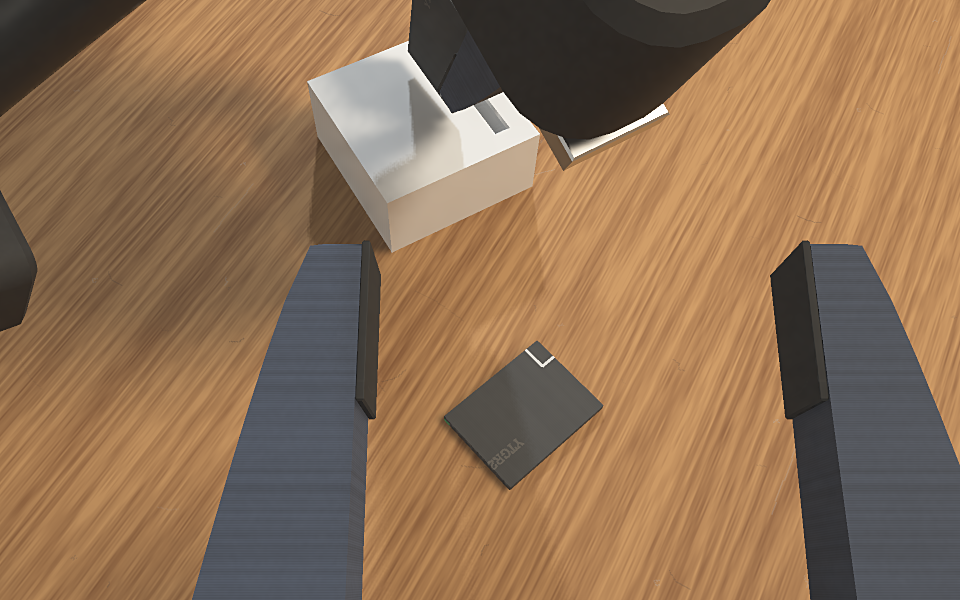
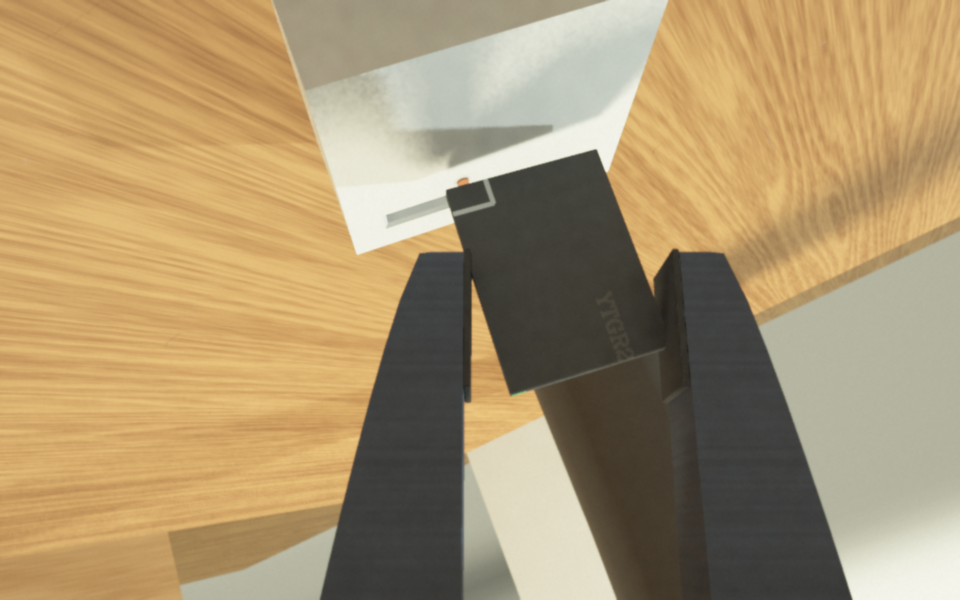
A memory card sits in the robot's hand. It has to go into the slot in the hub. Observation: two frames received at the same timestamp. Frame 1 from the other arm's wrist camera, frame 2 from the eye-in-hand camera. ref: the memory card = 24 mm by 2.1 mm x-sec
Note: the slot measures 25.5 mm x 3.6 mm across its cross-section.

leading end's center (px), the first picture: (432, 81)
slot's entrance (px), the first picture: (476, 97)
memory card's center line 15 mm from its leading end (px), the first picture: (438, 40)
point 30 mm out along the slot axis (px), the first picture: (480, 12)
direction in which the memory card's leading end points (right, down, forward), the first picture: [-0.13, 0.48, 0.87]
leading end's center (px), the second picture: (521, 171)
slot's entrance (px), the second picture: (462, 196)
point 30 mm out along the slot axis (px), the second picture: (532, 364)
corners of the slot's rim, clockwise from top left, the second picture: (386, 216), (536, 167), (534, 178), (388, 226)
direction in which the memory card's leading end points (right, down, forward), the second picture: [-0.30, -0.92, 0.25]
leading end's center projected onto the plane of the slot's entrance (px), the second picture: (512, 152)
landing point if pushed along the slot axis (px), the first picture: (433, 90)

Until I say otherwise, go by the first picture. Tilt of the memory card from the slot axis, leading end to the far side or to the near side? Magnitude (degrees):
0°

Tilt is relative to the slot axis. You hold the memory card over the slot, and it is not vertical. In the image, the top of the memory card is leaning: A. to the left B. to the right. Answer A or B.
B

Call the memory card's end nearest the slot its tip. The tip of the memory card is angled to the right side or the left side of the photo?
It is angled to the left side.

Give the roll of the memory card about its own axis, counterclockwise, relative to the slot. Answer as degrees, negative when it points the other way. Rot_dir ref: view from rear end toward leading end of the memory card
1

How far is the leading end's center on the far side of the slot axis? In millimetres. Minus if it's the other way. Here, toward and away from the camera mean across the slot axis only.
2.4

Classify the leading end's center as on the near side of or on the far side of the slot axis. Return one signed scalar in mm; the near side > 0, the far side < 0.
-2.4

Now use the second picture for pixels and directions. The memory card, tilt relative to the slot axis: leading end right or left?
right

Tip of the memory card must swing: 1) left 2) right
1

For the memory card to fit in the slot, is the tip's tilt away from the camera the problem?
No

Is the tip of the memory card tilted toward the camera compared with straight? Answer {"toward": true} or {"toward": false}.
{"toward": true}
